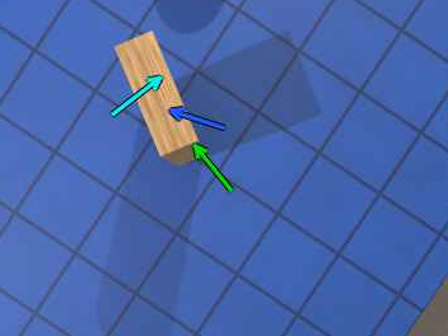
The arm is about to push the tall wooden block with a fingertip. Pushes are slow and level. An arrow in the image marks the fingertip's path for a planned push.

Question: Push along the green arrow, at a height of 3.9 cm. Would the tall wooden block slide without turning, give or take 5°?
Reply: Yes.
